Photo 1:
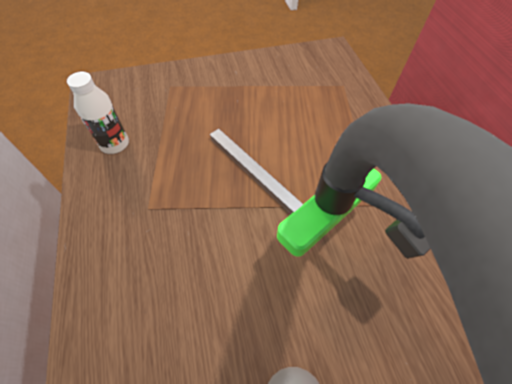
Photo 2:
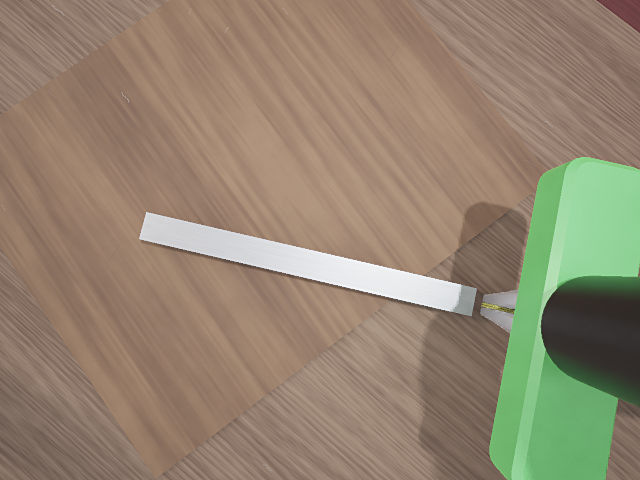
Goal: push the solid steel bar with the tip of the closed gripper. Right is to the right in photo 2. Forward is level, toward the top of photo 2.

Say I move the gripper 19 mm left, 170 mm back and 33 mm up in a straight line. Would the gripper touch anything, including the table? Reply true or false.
false
